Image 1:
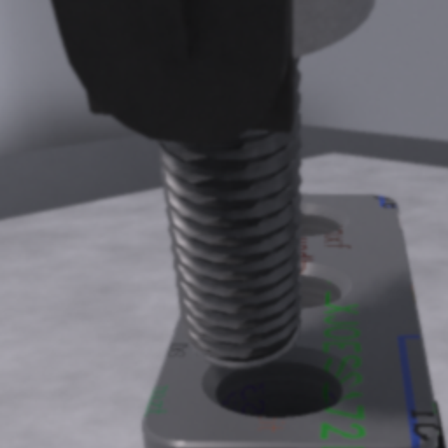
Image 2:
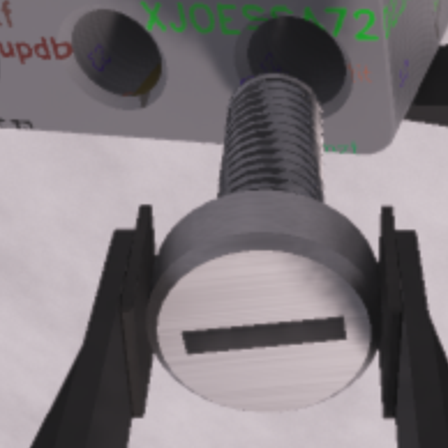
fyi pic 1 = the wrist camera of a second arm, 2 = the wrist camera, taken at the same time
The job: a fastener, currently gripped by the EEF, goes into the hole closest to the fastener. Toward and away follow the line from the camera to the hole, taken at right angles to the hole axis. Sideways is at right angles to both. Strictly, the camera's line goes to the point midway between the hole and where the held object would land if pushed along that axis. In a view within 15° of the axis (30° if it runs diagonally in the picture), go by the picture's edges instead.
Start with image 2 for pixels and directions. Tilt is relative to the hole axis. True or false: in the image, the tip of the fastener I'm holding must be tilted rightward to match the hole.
True
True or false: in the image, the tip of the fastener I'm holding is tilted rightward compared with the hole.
False
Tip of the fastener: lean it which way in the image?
Right
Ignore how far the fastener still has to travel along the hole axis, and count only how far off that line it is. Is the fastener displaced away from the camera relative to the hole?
Yes
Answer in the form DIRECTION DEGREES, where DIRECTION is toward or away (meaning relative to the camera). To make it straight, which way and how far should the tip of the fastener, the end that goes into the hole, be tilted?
toward 12
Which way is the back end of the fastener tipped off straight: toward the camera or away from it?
The back end is tipped toward the camera.
